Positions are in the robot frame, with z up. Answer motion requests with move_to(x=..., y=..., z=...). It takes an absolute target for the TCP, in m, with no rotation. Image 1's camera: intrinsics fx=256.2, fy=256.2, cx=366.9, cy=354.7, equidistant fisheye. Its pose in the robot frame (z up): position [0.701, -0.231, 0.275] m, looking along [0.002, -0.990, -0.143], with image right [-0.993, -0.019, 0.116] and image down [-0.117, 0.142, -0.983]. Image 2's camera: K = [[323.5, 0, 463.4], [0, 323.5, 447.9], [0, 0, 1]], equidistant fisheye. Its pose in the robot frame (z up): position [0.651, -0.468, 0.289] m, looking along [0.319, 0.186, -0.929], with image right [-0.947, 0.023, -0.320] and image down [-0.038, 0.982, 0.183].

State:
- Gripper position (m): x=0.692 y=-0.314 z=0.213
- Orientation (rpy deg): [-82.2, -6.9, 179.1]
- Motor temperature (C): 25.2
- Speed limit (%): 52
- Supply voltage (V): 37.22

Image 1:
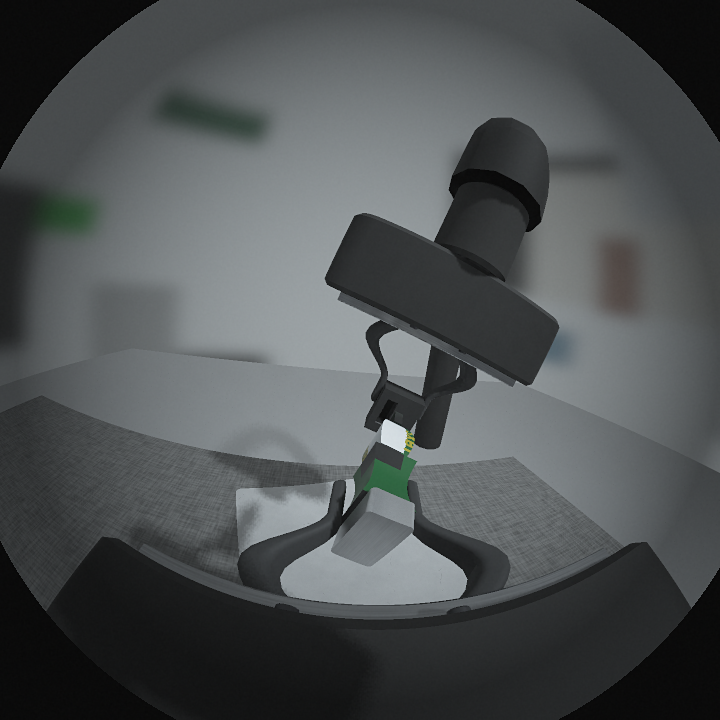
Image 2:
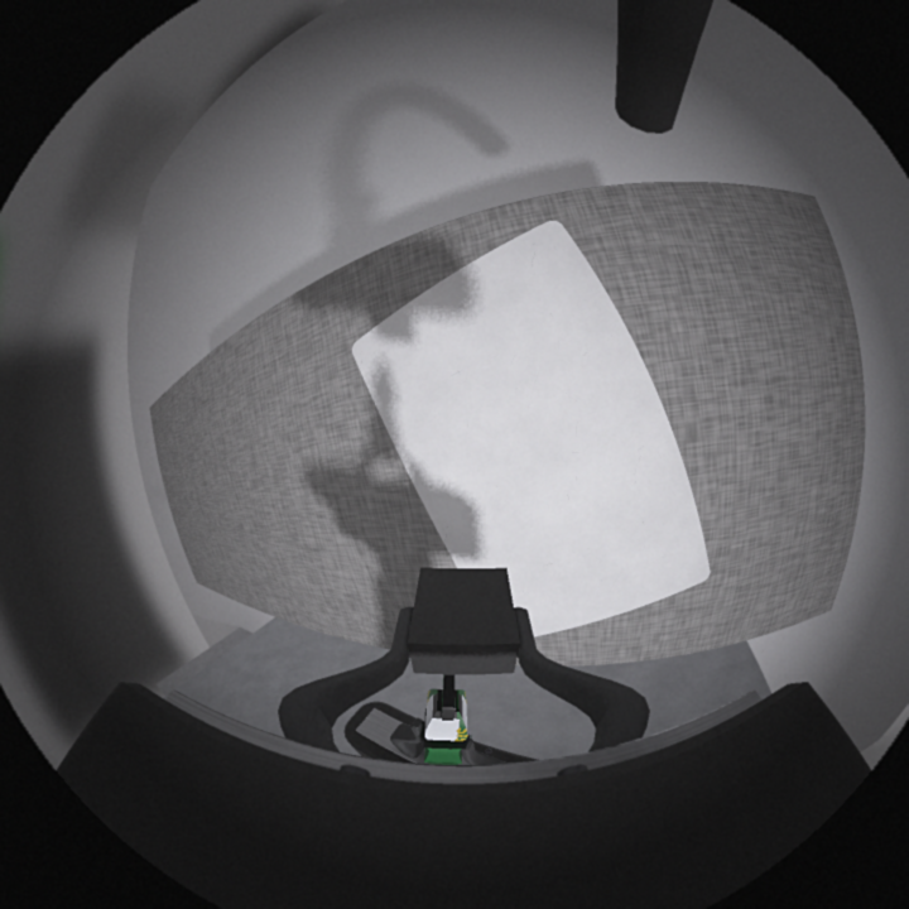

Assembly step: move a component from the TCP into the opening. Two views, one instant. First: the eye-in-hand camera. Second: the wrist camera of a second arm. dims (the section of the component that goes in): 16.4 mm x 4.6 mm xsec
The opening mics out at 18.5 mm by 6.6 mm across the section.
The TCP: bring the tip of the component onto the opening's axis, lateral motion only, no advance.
move_to(x=0.695, y=-0.315, z=0.206)
